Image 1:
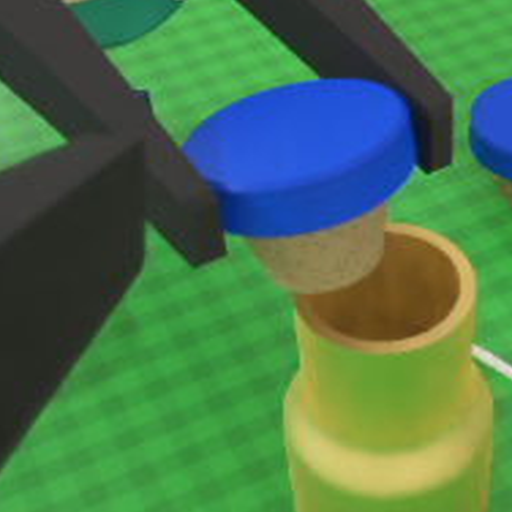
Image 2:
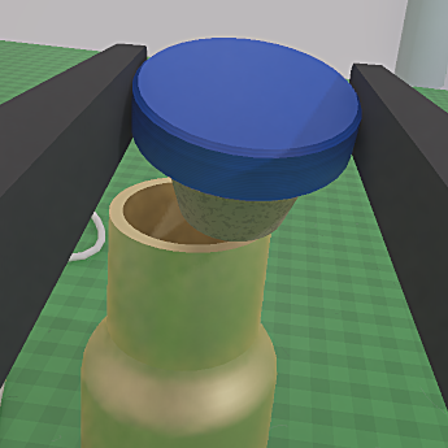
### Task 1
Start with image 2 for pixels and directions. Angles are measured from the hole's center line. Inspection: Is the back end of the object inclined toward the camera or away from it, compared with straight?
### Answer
The back end is inclined 14.6° toward the camera.
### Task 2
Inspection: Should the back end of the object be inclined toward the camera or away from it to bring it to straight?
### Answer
The back end should be inclined 14.6° away from the camera.
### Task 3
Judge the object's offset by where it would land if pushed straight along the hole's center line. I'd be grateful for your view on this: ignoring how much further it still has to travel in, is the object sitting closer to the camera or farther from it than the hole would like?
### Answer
closer
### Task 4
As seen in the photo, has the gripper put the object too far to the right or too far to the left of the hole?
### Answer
It has put it too far to the right.
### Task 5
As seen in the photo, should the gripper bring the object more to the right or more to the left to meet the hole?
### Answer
It should bring it more to the left.
